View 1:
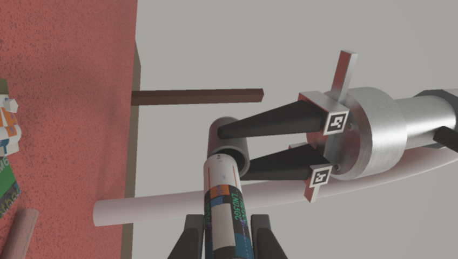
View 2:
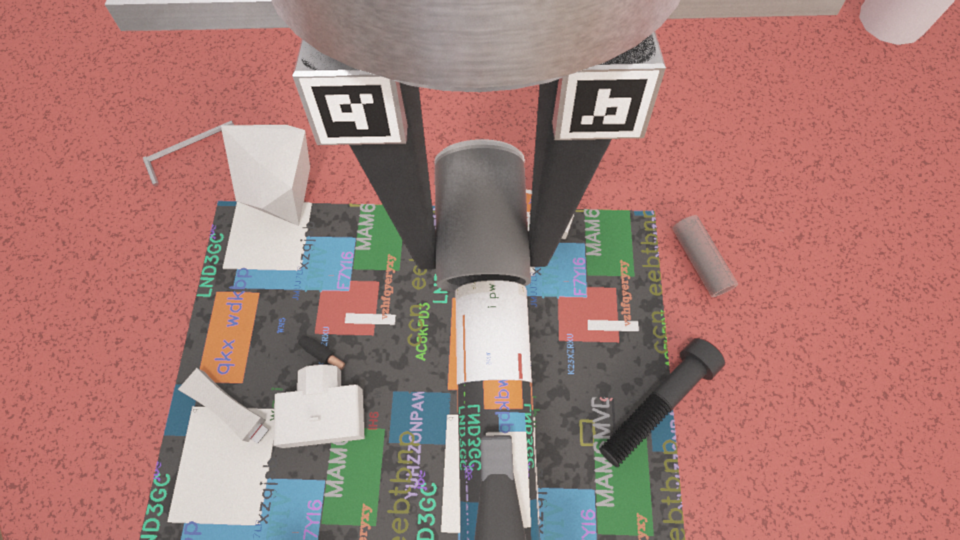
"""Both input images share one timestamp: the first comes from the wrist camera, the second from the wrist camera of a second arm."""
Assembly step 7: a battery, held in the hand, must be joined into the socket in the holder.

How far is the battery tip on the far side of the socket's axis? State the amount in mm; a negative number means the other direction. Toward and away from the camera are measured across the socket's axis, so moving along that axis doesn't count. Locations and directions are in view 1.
2
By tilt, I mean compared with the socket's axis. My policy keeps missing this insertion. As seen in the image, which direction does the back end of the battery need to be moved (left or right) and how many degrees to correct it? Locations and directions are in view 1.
Left, 4 degrees
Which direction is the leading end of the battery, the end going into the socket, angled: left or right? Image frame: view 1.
left
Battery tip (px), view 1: (220, 166)
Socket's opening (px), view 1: (228, 163)
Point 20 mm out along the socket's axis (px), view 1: (228, 185)
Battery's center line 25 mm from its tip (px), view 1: (223, 195)
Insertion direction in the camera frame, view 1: [-0.02, -0.52, 0.85]
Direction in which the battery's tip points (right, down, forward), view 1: [-0.09, -0.52, 0.85]
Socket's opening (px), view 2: (483, 283)
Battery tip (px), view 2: (490, 289)
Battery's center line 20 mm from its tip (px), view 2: (493, 356)
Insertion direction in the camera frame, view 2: [-0.03, -0.97, 0.24]
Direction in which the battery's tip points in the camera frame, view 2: [-0.03, -0.95, 0.30]
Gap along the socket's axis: 1 mm
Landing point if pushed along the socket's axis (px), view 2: (490, 287)
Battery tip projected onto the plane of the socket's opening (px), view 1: (220, 166)
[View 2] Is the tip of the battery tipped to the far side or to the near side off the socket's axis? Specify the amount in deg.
4 degrees to the far side
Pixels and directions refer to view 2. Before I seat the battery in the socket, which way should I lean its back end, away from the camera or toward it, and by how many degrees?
Away from the camera, by 4 degrees.
